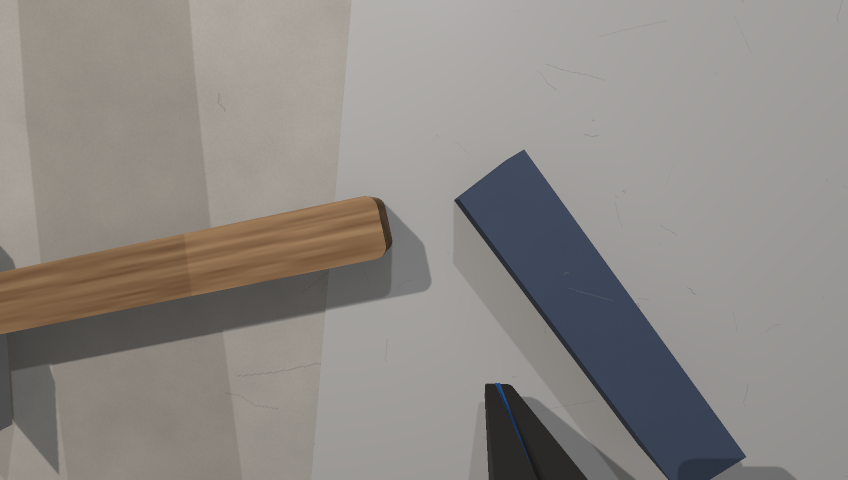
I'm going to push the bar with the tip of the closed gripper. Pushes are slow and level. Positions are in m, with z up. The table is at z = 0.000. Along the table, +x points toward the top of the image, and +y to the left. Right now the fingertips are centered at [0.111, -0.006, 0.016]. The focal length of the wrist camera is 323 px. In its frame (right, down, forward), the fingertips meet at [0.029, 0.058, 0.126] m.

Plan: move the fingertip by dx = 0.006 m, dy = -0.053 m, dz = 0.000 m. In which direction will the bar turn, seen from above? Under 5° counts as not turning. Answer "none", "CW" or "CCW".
CCW
